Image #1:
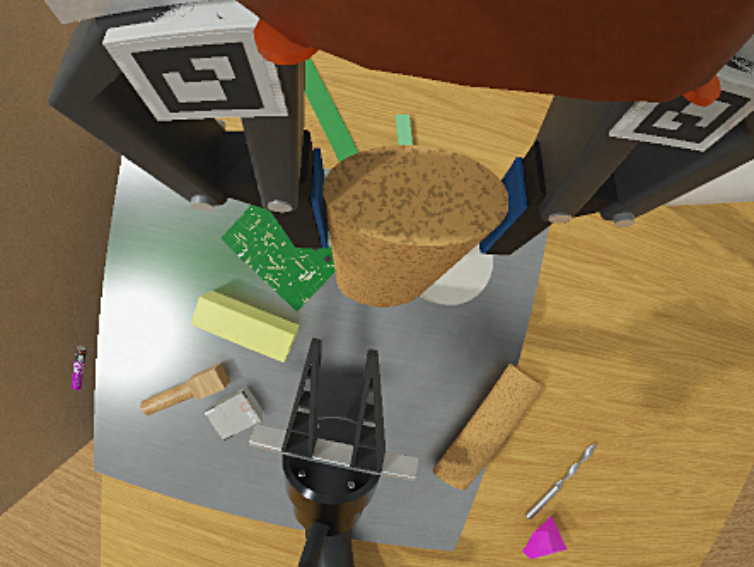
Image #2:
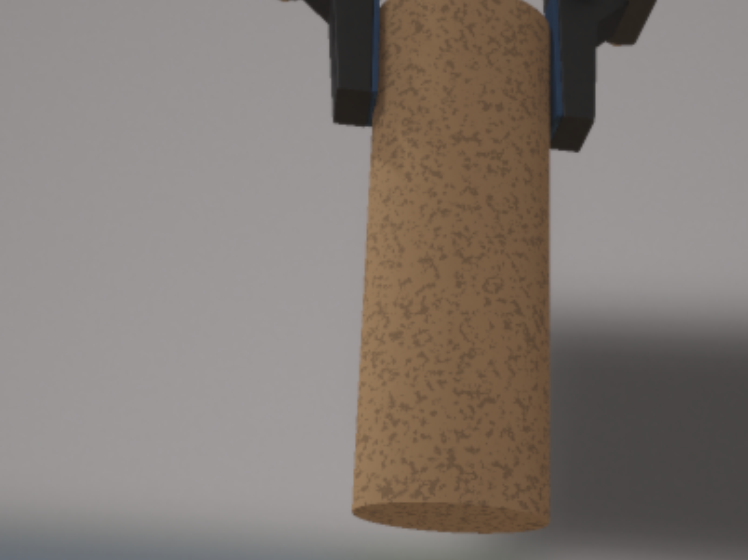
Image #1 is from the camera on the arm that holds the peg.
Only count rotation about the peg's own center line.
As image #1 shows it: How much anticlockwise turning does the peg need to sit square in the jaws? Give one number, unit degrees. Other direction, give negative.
2
